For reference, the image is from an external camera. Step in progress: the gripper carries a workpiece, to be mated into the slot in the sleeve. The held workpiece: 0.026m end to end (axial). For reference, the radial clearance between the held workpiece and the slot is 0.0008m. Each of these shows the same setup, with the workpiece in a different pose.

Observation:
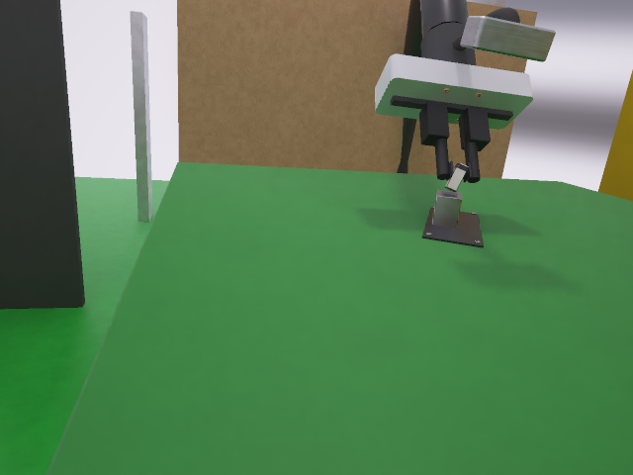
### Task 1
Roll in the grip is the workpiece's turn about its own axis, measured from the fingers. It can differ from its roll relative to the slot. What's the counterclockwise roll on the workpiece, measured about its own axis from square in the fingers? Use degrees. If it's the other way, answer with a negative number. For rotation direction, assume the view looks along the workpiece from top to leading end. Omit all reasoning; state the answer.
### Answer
-20
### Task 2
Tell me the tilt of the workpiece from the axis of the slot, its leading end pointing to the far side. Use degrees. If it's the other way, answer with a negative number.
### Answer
-11
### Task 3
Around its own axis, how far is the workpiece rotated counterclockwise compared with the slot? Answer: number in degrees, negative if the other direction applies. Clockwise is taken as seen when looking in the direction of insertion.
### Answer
+4
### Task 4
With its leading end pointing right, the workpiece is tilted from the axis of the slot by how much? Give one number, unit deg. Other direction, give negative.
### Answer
-16
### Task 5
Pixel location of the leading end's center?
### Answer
[450, 190]
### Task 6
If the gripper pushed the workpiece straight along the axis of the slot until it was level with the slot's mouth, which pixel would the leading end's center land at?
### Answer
[449, 195]

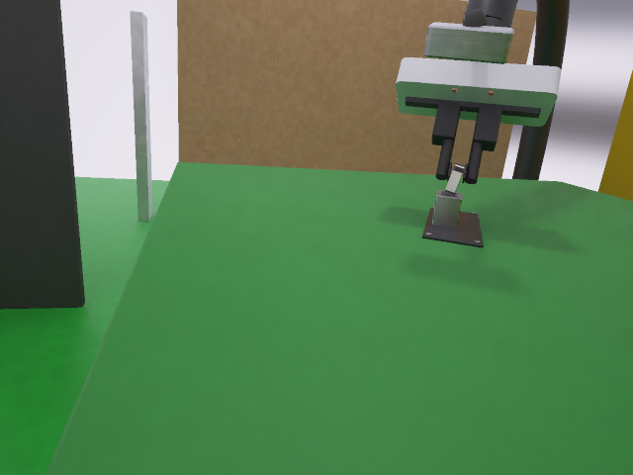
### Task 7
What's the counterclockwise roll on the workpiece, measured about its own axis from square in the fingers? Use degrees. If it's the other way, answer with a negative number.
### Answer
0
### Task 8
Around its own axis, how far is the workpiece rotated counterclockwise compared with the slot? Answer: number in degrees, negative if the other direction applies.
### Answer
-2
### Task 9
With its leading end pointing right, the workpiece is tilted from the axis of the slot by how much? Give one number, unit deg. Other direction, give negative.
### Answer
-11
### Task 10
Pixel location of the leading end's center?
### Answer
[450, 191]
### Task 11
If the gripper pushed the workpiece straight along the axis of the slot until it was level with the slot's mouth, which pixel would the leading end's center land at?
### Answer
[449, 194]

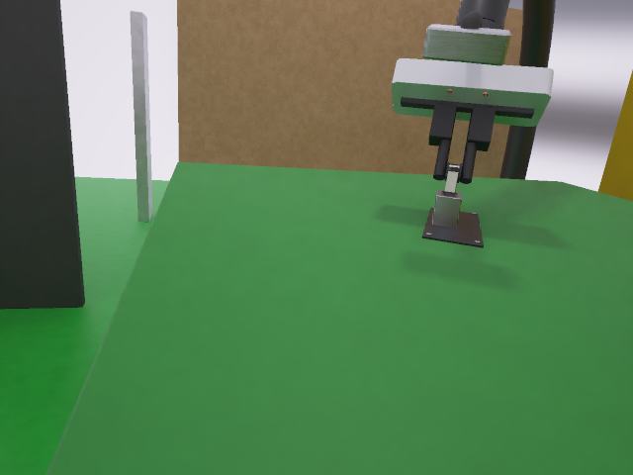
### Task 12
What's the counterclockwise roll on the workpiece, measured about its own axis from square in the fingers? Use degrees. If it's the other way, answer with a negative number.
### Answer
0
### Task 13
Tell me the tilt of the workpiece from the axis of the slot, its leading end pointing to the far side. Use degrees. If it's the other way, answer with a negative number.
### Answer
0
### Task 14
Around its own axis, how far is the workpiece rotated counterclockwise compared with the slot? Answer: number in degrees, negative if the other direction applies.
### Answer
0
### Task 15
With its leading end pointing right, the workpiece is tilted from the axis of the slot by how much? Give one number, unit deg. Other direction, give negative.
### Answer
0
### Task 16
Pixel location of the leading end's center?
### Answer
[449, 191]
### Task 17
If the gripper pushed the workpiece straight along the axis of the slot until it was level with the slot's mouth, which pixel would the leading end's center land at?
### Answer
[449, 194]

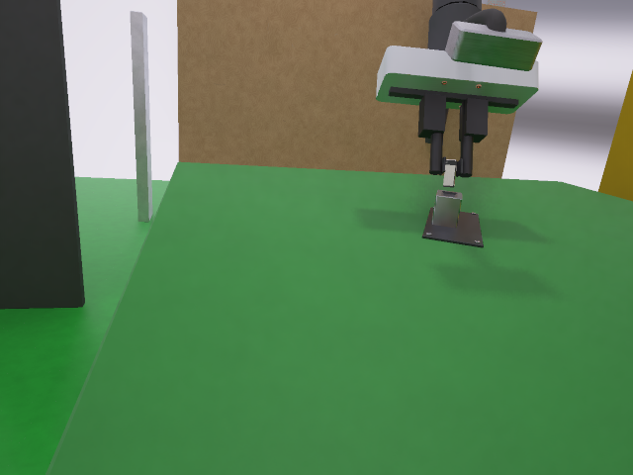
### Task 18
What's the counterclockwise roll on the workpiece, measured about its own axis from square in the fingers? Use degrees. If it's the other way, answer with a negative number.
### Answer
-21
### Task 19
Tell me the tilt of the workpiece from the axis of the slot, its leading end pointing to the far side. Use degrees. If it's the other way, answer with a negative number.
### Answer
-9
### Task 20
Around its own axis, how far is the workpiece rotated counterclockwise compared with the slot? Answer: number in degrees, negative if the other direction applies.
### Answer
-3
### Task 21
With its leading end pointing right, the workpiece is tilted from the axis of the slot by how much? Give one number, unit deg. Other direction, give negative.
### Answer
+4
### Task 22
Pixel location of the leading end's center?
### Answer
[448, 187]
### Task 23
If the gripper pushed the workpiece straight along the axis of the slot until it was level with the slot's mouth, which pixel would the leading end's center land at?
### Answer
[447, 193]

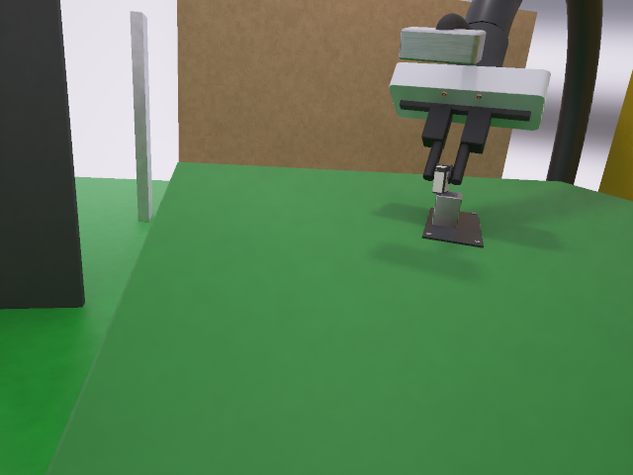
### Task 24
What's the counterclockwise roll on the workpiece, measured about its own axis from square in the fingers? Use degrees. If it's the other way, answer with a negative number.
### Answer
-7
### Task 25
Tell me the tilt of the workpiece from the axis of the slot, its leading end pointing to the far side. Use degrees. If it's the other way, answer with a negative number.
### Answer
-1
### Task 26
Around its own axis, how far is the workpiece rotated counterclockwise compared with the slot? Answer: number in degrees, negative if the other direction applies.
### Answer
-17
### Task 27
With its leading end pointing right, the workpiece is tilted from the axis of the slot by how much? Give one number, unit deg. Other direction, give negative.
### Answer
+2
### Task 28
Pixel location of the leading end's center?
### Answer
[440, 192]
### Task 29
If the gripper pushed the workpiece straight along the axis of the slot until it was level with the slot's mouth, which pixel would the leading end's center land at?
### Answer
[440, 192]

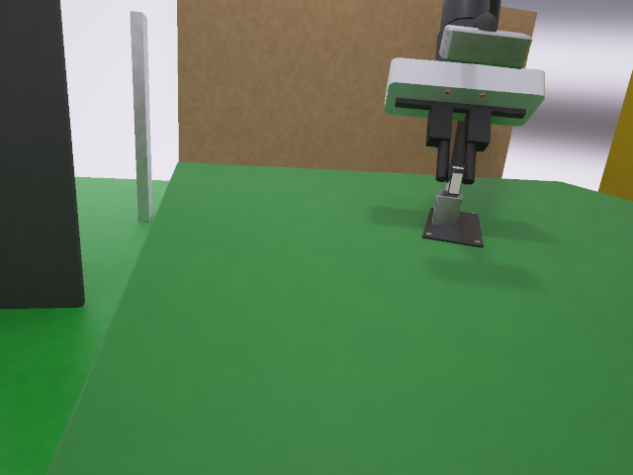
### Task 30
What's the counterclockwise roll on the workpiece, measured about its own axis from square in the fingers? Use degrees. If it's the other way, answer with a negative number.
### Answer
0
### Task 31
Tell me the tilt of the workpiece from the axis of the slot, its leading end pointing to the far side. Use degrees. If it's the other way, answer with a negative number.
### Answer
0
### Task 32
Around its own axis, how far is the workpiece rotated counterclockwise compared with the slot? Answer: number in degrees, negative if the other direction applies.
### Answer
+11
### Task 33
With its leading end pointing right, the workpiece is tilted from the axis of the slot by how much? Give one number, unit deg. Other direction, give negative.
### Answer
-1
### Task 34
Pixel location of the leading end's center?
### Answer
[451, 192]
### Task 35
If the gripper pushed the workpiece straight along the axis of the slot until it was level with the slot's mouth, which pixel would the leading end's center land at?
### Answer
[451, 194]

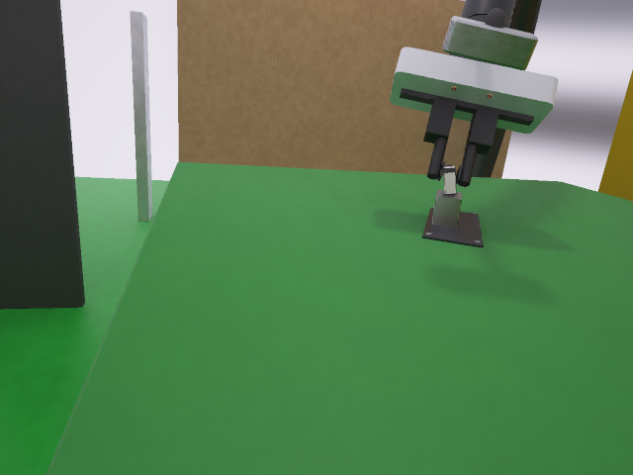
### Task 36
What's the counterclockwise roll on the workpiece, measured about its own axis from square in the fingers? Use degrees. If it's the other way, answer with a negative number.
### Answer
-1
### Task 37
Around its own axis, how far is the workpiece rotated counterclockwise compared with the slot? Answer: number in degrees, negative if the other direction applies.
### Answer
+5
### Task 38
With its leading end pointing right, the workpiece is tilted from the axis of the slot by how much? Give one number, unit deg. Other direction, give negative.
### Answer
+12
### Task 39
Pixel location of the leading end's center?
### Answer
[450, 193]
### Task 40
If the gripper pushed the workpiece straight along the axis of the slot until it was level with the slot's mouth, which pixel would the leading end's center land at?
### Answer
[449, 196]

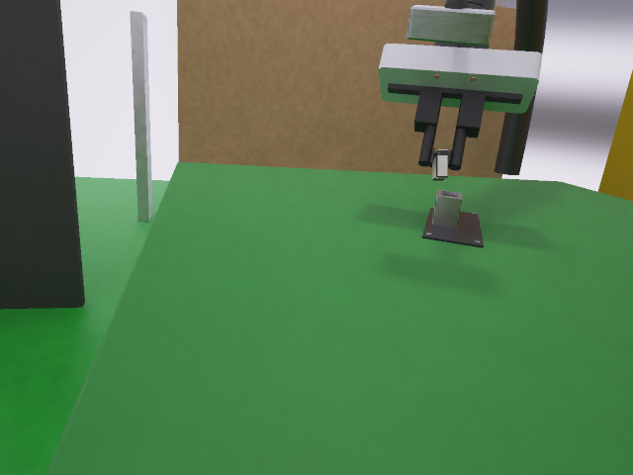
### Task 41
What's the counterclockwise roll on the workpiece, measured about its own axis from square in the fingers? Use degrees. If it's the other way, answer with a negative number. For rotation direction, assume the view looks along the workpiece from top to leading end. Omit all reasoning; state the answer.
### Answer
+13
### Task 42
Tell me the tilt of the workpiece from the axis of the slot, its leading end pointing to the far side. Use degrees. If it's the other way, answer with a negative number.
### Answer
-18
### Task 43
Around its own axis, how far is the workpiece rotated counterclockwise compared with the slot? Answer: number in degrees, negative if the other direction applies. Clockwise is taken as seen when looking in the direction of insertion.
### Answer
+14
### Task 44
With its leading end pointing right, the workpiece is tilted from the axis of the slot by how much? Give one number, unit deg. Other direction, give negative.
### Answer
+9
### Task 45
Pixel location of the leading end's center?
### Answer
[440, 179]
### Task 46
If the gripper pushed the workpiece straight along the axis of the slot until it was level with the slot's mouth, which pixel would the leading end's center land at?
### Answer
[437, 194]
